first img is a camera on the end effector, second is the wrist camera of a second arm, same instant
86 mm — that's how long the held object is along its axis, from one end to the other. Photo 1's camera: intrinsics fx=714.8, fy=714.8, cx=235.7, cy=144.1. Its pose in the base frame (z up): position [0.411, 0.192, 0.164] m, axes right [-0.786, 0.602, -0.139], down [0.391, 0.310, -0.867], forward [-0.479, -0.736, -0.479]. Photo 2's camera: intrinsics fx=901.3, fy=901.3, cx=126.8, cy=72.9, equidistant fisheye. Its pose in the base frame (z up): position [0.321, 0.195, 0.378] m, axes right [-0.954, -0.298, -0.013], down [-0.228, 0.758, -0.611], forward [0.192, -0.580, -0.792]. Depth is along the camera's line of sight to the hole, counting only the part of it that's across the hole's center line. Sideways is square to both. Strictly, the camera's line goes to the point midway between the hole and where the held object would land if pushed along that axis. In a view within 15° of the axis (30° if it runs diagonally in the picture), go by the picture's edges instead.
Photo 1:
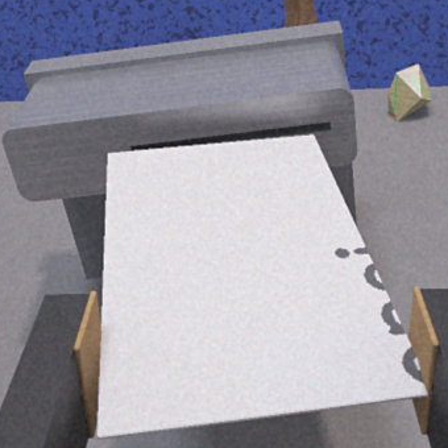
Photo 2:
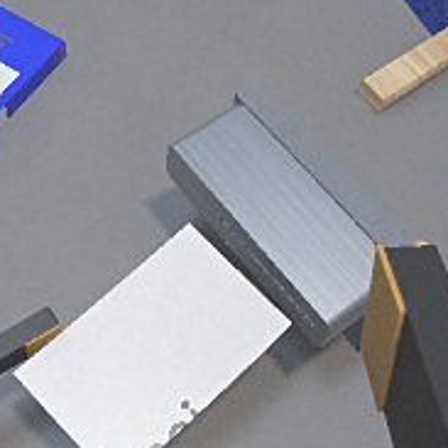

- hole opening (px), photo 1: (230, 138)
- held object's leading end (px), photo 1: (212, 145)
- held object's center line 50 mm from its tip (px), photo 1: (238, 269)
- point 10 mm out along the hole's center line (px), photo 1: (229, 156)
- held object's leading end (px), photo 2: (239, 273)
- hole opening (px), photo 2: (266, 270)
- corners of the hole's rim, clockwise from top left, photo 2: (221, 216), (314, 324), (313, 326), (220, 220)
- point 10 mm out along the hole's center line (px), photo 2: (245, 285)
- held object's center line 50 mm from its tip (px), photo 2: (140, 363)
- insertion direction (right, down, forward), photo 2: [0.82, -0.46, 0.34]
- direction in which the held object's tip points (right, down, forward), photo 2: [0.73, -0.57, 0.37]
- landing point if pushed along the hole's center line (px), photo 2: (260, 258)
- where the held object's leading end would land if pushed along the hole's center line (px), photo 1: (213, 127)
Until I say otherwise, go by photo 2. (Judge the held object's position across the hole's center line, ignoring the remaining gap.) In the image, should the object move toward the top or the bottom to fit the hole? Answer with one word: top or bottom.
bottom
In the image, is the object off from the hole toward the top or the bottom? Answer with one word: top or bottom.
top
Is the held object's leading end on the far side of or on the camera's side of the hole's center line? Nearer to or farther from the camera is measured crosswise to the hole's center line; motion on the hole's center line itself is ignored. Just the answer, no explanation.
camera's side
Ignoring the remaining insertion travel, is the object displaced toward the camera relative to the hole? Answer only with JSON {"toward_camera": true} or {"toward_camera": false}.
{"toward_camera": true}
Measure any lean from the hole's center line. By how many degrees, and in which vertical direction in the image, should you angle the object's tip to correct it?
8° down
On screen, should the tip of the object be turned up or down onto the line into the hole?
down
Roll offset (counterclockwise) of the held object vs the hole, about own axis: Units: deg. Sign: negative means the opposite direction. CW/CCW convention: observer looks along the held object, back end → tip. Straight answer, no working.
-6
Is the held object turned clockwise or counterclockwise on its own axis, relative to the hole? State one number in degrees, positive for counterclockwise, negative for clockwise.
-6
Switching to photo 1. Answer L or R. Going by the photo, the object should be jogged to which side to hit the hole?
R
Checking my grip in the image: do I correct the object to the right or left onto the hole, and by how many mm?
Right, 4.7 mm
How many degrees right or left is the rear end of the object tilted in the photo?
8° right.
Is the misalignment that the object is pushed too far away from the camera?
No
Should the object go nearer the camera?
No
